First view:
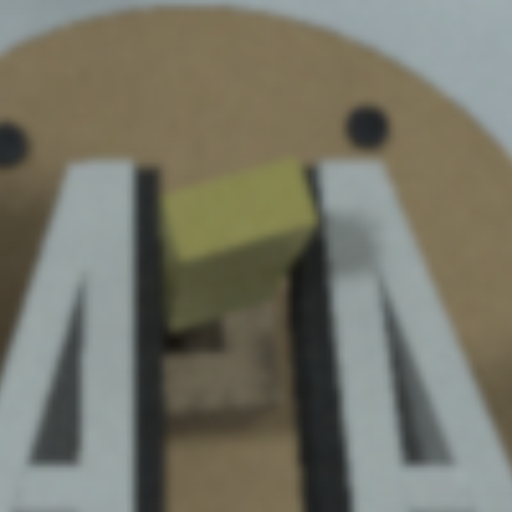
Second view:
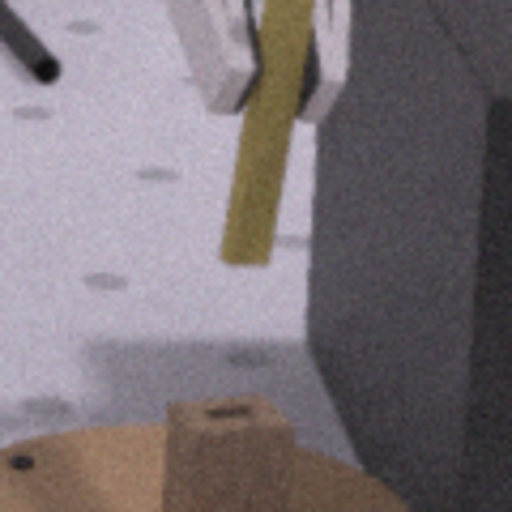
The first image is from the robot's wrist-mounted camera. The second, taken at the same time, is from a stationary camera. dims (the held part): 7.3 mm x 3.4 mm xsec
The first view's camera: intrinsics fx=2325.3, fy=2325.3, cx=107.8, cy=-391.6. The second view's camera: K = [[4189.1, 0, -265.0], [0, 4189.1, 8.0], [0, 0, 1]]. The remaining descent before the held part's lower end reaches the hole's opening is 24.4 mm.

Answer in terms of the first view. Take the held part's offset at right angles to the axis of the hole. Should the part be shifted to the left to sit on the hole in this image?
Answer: No
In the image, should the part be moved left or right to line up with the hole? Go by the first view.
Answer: Right
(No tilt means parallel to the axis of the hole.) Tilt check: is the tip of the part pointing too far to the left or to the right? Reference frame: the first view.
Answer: right
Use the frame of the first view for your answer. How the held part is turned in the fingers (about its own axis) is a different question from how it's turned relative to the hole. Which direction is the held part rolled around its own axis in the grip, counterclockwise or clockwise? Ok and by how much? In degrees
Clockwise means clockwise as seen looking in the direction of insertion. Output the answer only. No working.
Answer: 16° counterclockwise
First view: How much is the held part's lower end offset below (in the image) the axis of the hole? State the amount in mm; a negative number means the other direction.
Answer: 1.0
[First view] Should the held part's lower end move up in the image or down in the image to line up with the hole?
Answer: Up
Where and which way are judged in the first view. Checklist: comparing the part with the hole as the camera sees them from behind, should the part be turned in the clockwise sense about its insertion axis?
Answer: Yes
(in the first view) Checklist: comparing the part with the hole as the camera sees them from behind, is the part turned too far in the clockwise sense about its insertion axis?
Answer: No
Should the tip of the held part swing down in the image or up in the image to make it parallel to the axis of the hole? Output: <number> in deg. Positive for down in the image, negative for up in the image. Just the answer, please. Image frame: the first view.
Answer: 4
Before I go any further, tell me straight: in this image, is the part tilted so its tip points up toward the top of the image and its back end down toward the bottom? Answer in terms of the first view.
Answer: Yes
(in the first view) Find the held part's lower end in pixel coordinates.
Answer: [213, 293]
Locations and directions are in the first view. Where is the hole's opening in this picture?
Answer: [176, 330]
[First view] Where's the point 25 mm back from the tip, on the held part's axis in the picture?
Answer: [223, 260]
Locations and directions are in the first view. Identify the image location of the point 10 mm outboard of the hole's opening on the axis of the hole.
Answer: [196, 311]
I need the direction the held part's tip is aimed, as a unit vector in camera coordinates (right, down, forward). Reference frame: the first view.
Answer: [0.02, 0.36, 0.93]
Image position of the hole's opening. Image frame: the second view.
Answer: [230, 412]
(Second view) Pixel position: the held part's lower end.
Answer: [243, 263]
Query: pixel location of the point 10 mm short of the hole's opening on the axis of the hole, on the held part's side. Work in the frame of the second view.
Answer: [233, 352]
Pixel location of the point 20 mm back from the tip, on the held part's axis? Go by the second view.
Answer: [265, 138]
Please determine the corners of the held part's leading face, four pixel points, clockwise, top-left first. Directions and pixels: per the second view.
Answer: [218, 259], [257, 260], [269, 266], [230, 266]
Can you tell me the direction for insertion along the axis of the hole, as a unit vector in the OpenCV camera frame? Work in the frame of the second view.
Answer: [-0.02, 0.96, 0.29]
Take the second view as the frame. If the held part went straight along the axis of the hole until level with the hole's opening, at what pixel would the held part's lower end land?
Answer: [235, 409]
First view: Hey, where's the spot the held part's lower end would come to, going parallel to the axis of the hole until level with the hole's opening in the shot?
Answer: [162, 342]
